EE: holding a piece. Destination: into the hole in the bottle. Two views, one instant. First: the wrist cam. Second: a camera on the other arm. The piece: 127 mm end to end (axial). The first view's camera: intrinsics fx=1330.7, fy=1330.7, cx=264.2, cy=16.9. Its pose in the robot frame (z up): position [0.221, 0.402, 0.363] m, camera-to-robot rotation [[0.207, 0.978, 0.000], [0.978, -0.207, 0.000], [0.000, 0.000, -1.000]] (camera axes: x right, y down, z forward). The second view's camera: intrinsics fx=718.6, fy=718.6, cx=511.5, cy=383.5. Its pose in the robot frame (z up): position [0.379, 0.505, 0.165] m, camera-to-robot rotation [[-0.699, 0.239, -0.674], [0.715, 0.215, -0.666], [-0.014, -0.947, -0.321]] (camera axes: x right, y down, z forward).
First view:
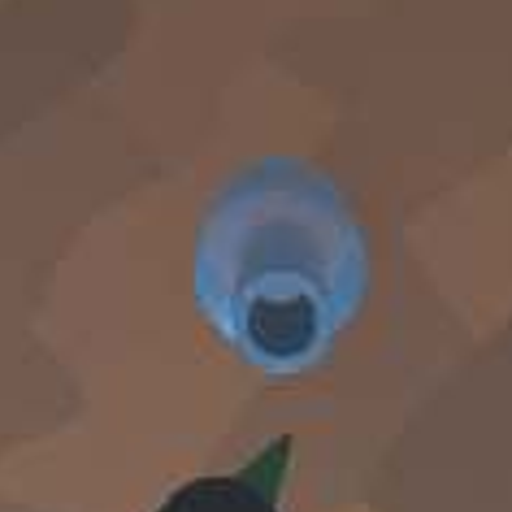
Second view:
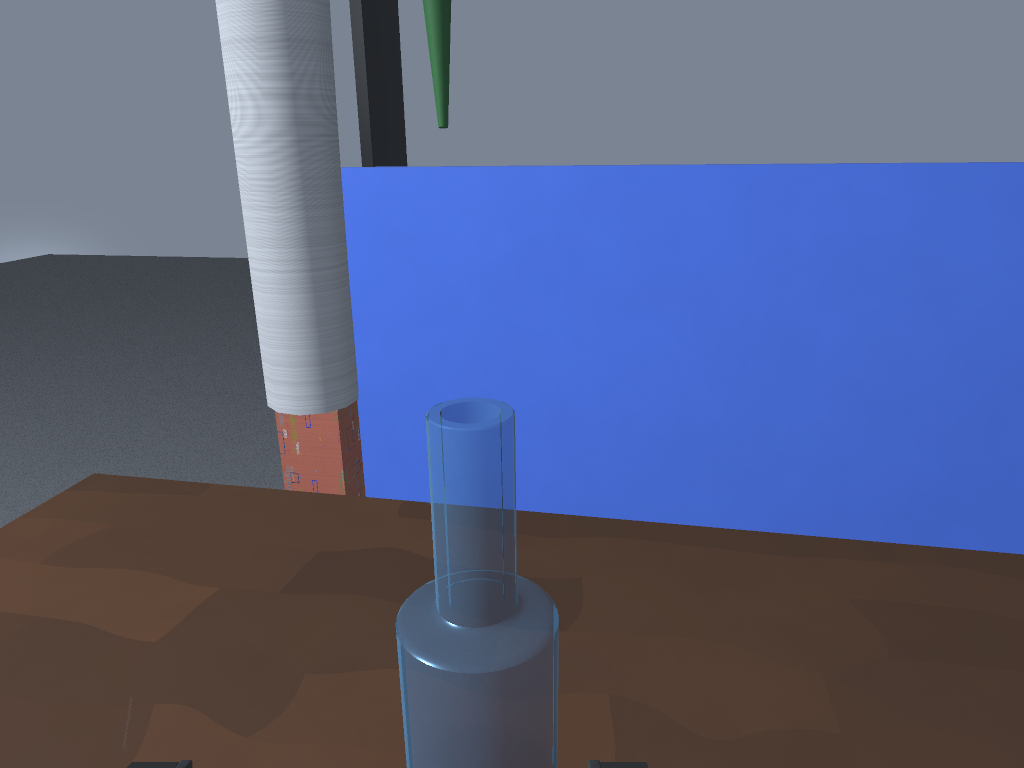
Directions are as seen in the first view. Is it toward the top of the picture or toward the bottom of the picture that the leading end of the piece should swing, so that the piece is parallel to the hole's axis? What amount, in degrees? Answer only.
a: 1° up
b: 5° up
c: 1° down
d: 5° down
b

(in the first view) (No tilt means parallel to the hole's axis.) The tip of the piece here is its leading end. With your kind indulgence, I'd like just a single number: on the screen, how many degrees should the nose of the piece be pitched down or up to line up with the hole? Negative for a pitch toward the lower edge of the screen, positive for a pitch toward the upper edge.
+5°

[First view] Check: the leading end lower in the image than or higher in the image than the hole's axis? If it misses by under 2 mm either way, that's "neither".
Lower

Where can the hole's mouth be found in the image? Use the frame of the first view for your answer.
[282, 322]

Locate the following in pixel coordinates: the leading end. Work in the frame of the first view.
[286, 440]

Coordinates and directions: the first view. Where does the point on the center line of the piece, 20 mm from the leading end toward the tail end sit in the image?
[264, 475]

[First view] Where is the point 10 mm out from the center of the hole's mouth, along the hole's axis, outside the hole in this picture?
[283, 334]

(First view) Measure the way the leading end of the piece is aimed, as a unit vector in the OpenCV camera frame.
[0.17, 0.08, 0.98]

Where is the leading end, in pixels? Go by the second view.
[443, 127]

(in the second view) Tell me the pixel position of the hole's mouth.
[470, 412]

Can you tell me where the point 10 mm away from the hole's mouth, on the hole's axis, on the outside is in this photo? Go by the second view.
[468, 369]

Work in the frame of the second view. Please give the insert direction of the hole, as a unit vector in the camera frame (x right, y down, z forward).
[0.01, 0.95, 0.32]

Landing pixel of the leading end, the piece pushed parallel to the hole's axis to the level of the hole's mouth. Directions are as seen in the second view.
[455, 415]

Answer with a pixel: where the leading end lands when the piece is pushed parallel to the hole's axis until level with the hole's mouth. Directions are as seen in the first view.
[281, 341]
